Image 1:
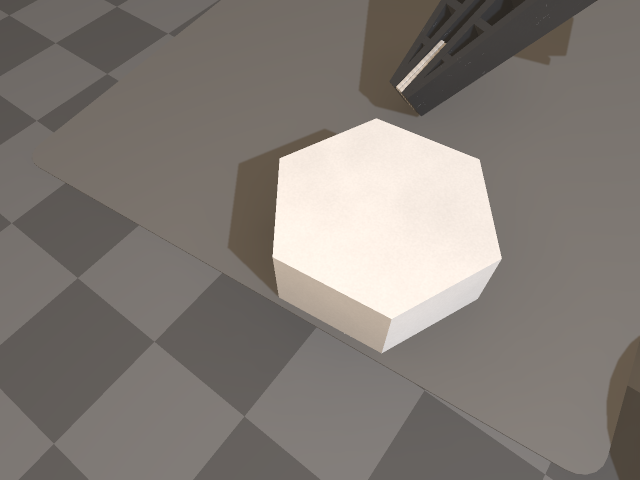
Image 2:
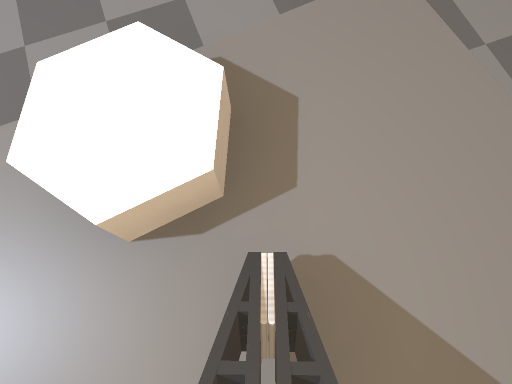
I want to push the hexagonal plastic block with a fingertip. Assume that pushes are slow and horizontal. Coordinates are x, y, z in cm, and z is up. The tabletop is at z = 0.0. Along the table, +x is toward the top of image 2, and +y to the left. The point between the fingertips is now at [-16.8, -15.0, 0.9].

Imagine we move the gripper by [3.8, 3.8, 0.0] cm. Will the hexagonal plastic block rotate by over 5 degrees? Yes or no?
No

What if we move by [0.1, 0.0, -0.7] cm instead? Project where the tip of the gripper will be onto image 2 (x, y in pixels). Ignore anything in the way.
[267, 271]
